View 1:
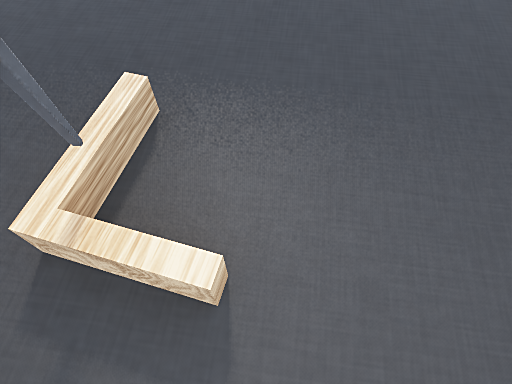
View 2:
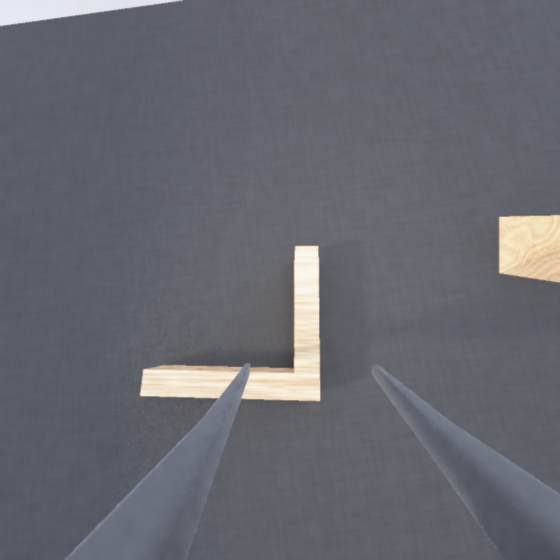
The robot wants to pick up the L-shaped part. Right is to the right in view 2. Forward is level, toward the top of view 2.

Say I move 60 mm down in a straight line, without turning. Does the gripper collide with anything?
Yes.
